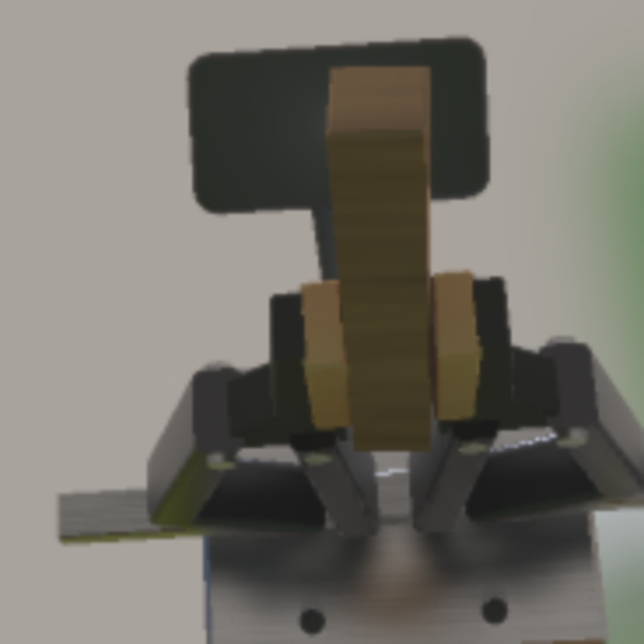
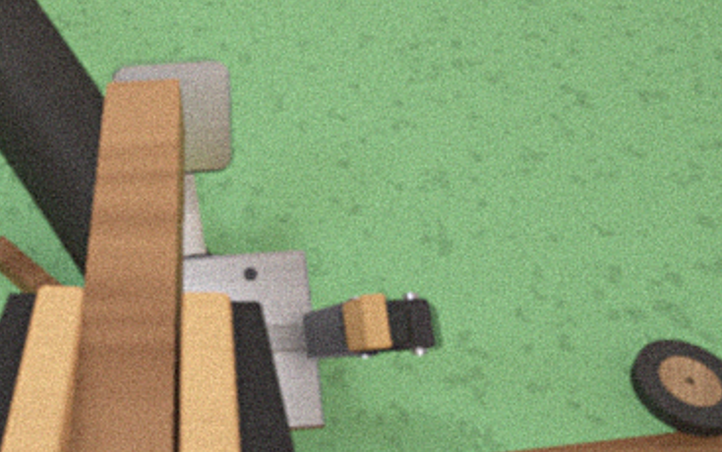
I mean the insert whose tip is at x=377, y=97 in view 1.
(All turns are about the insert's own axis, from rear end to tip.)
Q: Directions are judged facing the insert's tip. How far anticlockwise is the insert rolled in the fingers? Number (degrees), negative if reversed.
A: -6
